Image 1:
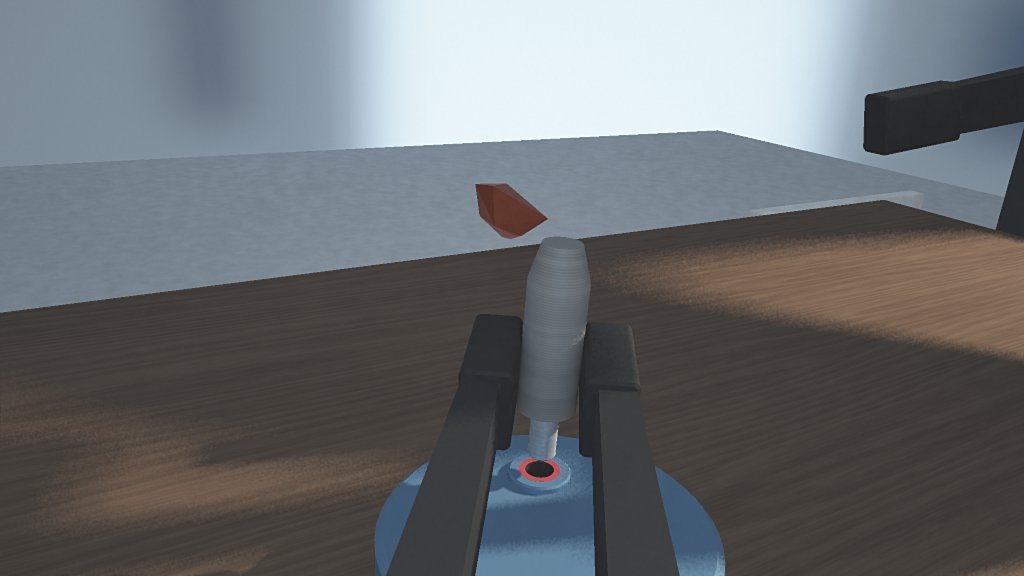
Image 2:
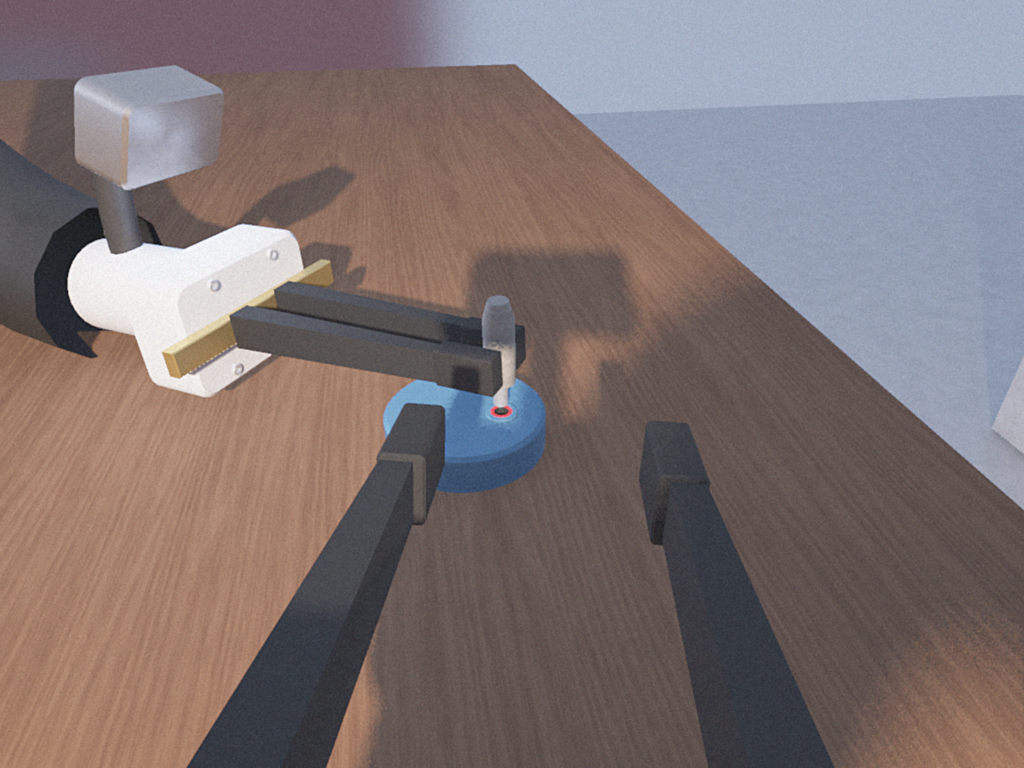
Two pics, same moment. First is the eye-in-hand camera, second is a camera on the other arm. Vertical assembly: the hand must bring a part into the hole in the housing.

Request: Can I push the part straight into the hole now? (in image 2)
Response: Yes. It's lined up and straight, so slide it straight in.
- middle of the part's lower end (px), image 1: (540, 456)
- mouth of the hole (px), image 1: (539, 469)
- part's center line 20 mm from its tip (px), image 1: (550, 364)
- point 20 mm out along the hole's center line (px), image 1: (545, 379)
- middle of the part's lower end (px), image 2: (500, 404)
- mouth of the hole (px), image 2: (501, 411)
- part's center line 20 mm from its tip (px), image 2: (499, 359)
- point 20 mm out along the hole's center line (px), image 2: (500, 366)
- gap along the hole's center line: 3.2 mm
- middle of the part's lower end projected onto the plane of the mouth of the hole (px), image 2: (501, 411)
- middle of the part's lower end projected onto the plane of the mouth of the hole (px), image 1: (540, 469)
